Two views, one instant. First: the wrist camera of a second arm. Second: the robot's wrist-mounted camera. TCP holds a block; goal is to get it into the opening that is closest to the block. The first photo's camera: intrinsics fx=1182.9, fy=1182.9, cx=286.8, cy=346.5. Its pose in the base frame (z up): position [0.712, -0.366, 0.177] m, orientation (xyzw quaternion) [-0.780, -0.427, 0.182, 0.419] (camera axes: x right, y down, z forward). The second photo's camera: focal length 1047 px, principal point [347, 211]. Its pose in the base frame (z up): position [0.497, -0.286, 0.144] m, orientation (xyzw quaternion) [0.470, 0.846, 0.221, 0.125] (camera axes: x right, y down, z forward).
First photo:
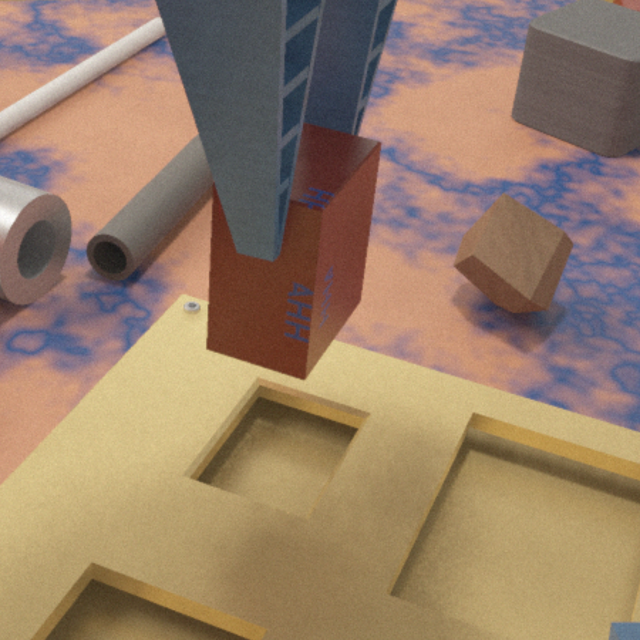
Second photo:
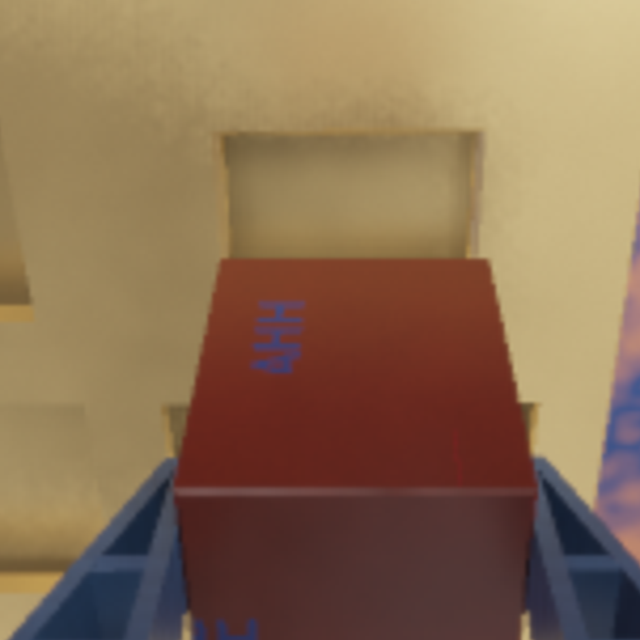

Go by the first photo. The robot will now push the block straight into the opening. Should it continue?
Yes. It's lined up and straight, so guide it straight in.
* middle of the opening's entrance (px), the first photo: [280, 443]
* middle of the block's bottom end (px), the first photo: [286, 326]
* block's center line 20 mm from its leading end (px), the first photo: [293, 239]
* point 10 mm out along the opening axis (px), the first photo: [284, 406]
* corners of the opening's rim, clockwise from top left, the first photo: [260, 381], [365, 414], [304, 514], [189, 474]
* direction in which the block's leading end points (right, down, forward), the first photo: [-0.07, 0.81, 0.58]
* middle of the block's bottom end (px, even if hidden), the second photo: [354, 330]
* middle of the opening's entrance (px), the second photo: [348, 218]
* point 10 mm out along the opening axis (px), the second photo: [348, 255]
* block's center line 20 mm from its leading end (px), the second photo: [355, 446]
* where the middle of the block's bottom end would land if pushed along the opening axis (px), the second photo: [354, 209]
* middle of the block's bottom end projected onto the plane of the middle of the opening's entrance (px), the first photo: [276, 439]
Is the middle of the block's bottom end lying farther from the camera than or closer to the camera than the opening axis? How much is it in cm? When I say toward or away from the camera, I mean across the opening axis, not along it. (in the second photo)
0.15 cm closer
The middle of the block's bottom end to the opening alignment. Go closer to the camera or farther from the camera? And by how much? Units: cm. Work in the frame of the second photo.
0.15 cm farther
